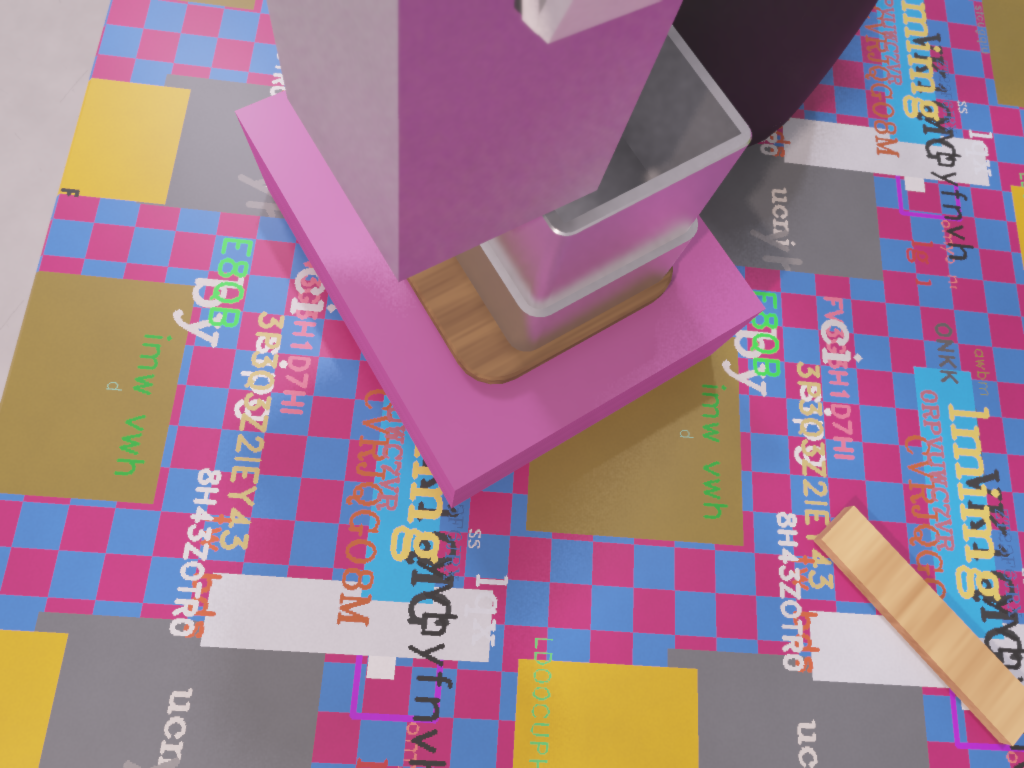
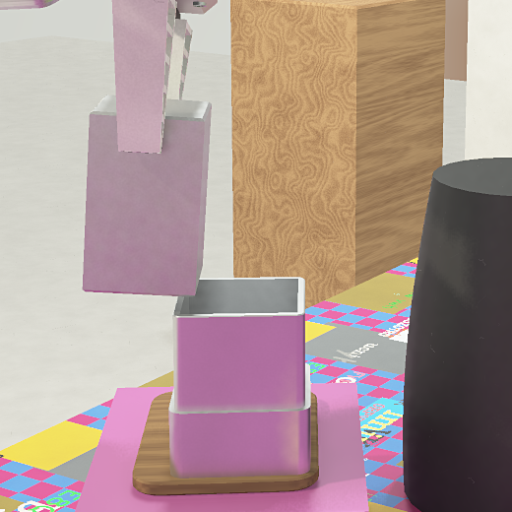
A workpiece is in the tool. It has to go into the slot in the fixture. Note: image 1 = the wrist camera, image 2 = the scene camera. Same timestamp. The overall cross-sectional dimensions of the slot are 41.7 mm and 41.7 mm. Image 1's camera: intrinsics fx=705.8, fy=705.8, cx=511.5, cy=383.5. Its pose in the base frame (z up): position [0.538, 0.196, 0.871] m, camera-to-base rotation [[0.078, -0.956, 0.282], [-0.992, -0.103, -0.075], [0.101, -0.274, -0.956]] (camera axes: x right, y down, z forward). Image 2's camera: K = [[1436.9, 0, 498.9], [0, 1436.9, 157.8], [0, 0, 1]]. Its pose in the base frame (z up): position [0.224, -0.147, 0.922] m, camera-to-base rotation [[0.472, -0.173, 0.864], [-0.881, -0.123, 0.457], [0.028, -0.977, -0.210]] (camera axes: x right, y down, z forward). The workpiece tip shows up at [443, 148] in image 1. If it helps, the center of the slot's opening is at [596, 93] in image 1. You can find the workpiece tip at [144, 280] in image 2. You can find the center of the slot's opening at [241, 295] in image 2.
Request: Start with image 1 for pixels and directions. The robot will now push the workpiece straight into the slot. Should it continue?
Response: Not yet. Swing the workpiece's back end 2 degrees to the left and 3 degrees toward the viewer, pivoting on its tip. Move the workpiece 25.7 mm to the right and 23.6 mm away from the viewer. Then slide it straight in.

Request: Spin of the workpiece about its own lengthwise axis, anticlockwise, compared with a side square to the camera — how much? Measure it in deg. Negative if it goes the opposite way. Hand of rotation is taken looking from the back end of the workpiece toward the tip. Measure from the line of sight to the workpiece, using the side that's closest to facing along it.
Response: 34
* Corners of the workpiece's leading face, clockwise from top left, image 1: [296, 104], [480, 37], [587, 191], [401, 277]
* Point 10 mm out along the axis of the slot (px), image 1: [608, 56]
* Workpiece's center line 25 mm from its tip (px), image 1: [454, 35]
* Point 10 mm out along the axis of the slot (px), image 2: [241, 269]
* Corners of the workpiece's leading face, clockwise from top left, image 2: [99, 263], [199, 269], [192, 297], [85, 291]
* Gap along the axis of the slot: 6.9 mm
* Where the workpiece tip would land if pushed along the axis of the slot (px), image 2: [145, 298]
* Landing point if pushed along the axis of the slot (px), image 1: [443, 170]

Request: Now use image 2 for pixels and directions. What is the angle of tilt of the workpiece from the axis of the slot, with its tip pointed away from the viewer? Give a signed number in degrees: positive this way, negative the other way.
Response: -1
